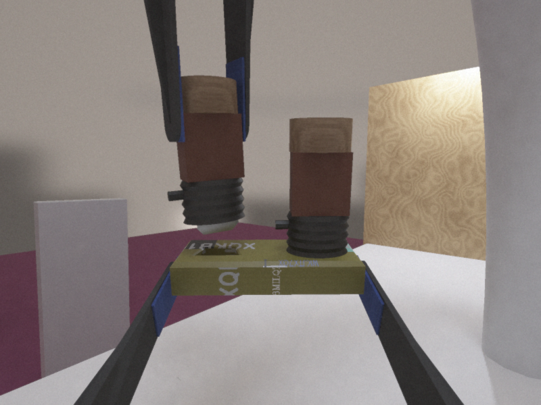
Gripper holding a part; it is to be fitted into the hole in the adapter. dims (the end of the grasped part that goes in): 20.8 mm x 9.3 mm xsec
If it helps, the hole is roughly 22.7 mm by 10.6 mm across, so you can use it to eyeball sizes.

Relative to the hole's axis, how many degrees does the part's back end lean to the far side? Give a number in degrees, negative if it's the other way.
1
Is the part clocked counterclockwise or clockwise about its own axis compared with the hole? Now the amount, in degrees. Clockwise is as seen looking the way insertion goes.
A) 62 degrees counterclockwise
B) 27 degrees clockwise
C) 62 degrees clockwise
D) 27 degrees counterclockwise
D
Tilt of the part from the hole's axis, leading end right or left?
Right
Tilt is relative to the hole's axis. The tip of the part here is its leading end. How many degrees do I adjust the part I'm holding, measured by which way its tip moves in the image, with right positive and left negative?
-2°
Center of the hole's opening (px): [218, 250]
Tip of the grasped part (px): [216, 230]
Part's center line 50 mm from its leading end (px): [208, 128]
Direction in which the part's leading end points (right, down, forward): [0.04, 0.98, 0.19]
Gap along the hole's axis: 10.6 mm
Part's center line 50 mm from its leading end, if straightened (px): [211, 128]
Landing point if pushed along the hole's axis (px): [217, 250]
